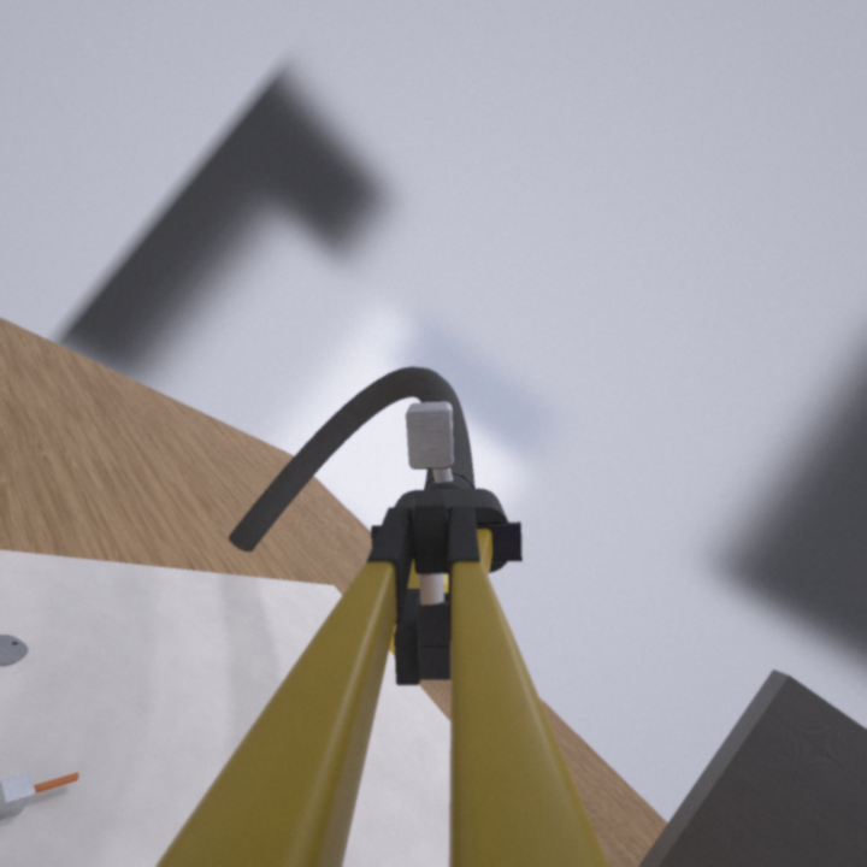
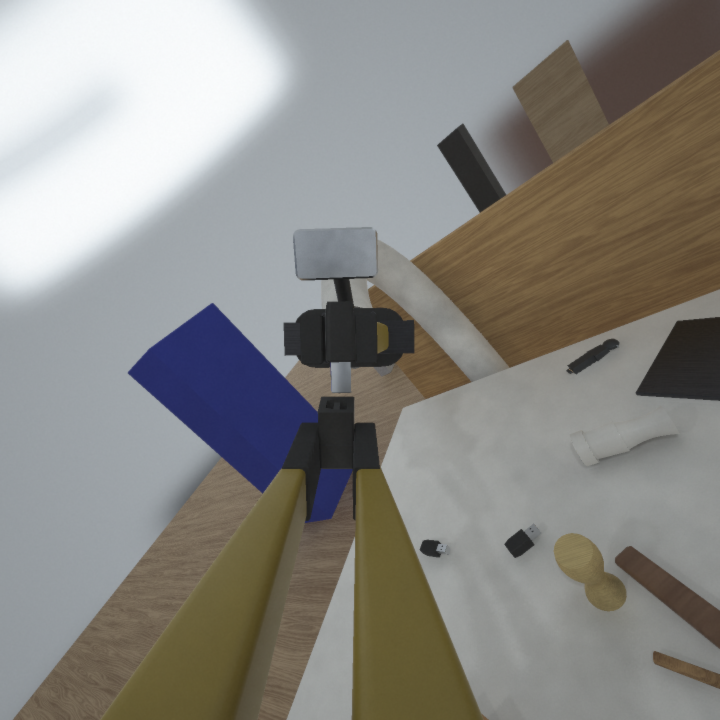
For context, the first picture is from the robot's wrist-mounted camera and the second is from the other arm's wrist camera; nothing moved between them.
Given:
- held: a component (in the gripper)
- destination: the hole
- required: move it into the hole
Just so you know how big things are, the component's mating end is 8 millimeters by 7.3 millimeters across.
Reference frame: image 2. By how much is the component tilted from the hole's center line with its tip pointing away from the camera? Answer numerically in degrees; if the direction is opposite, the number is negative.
-16
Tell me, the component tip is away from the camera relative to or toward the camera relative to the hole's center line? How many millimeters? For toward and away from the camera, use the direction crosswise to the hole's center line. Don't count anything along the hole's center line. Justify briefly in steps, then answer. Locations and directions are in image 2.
Image 2: tip at [340, 391], hole at [336, 404]
Image 1: tip at [431, 597], hole at [436, 598]
Let g be the gap along the axis, d the offset away from image 2's camera, and s the offset to the right in image 2
s ≈ 1.7 mm
In image 2 it looks 4.7 mm out along the axis: 0.9 g + 0.44 d = 4.7
In image 1 it looks 0.2 mm out along the axis: 0.96 g - 0.28 d = 0.2
Solving: g = 2.1 mm, d = 6.4 mm
Final answer: 6.4 mm away
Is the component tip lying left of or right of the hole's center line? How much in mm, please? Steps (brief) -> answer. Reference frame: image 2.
Tip at [340, 391], hole at [336, 404]
Gap along the axis ≈ 2.1 mm
Pushed straight in, it lands at [340, 396]
Its miss has a component of 4.4 px right
Scale that way ≈ 2.63 px/mm
Offset = 4.4 / 2.63 = 1.7 mm
Final answer: 1.7 mm right
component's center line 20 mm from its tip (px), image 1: [430, 541]
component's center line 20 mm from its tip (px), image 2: [339, 340]
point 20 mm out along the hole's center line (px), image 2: [335, 353]
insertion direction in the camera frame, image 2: [0.00, 0.94, 0.33]
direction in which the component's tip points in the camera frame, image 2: [0.02, 1.00, 0.06]
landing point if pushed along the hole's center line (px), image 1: [432, 604]
